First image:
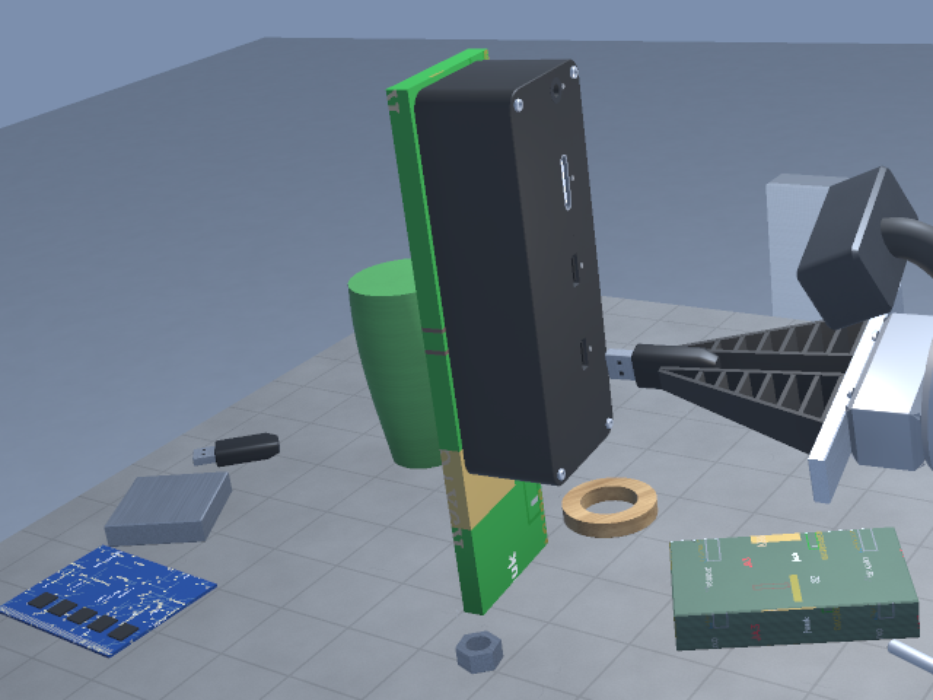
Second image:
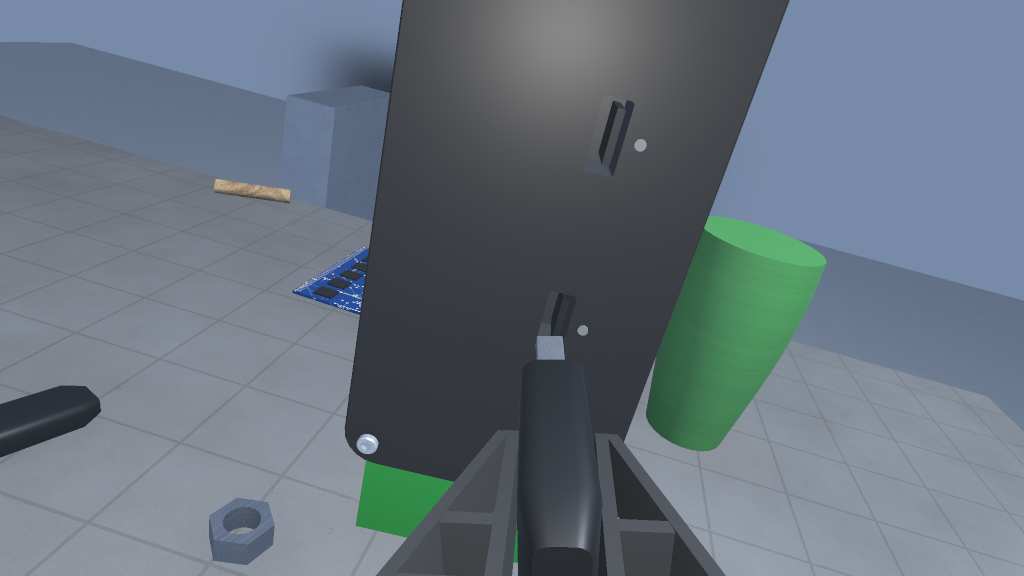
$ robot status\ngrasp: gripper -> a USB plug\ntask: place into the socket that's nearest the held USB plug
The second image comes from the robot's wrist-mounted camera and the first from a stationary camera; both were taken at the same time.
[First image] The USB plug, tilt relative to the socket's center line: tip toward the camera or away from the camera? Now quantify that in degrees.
toward, 2.9°

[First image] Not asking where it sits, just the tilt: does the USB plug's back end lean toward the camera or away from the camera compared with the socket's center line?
away

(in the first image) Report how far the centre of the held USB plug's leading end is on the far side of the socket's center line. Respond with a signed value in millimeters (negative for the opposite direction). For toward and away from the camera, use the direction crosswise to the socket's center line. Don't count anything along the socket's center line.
1.2

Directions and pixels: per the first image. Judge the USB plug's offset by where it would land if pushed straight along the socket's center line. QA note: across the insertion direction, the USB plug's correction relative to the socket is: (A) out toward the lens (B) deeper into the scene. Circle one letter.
A

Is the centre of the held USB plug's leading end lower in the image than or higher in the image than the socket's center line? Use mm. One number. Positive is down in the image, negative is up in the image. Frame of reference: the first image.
2.9

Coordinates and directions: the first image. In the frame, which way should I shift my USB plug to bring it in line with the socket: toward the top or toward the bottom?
top

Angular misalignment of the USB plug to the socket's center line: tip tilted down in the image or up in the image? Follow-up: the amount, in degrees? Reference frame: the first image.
down, 1.3°

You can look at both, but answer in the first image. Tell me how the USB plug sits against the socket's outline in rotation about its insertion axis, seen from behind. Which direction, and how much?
Counterclockwise, 13.6 degrees

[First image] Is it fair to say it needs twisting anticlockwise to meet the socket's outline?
No

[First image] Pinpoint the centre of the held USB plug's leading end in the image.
(608, 363)

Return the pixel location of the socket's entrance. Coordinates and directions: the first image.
(584, 354)

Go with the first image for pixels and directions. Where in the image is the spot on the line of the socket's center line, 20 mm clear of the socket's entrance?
(630, 358)

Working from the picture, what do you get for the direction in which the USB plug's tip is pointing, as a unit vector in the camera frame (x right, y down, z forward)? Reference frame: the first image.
[-0.90, -0.06, 0.44]

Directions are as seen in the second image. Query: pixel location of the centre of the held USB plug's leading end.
(549, 365)

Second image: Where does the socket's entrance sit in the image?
(555, 323)

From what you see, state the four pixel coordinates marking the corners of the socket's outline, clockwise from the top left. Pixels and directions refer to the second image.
(550, 290), (577, 296), (560, 354), (534, 348)

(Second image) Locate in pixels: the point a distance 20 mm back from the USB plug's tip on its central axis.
(553, 437)

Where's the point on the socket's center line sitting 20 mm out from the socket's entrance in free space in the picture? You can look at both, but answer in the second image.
(553, 379)

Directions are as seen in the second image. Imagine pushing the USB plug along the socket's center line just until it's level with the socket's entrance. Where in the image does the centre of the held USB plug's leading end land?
(550, 337)

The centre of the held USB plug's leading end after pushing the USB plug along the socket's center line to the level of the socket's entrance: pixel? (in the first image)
(584, 361)

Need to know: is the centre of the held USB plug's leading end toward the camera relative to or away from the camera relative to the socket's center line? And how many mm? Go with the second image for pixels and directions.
away, 3.0 mm

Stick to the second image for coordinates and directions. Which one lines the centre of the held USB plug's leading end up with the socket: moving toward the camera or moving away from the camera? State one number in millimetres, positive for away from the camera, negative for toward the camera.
-3.0
